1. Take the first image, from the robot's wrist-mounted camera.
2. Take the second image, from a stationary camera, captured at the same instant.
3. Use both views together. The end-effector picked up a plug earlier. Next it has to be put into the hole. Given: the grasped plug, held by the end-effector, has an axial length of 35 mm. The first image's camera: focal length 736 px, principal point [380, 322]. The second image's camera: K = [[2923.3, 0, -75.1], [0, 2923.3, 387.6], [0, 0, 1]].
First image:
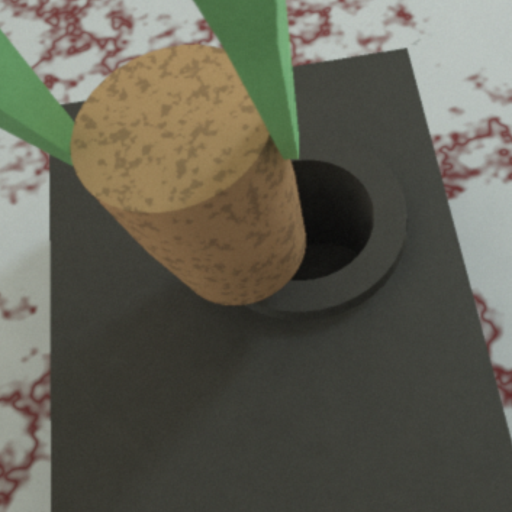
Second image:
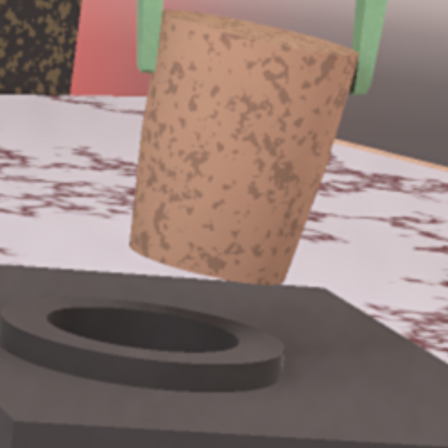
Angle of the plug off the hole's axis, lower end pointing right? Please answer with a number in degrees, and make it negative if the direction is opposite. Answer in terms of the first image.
5

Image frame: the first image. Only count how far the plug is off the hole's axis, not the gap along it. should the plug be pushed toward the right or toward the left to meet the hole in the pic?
toward the right

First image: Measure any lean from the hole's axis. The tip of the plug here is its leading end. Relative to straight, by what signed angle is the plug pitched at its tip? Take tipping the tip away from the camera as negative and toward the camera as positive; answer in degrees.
+2°

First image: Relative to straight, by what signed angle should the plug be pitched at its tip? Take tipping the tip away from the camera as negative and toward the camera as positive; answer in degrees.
-2°

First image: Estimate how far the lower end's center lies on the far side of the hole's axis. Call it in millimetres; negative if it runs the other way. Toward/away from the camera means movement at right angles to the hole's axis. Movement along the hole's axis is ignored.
-7.9

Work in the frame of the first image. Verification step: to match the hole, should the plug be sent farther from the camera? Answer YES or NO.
YES

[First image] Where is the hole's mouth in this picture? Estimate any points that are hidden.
[303, 217]

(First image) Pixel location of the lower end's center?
[242, 247]

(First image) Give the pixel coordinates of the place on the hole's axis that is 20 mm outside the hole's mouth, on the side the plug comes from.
[289, 157]

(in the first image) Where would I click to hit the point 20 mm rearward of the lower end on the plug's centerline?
[205, 184]

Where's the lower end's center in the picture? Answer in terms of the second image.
[206, 262]

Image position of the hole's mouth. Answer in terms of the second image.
[142, 329]

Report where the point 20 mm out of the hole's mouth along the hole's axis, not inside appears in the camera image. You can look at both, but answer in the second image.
[161, 193]

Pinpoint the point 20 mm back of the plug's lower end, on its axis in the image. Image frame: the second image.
[237, 131]

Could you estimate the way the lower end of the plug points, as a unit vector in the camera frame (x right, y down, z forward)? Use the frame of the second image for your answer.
[-0.20, 0.95, 0.22]

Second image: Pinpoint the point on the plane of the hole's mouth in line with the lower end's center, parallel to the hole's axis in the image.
[198, 319]

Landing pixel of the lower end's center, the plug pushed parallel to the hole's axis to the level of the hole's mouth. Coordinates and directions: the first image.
[251, 269]
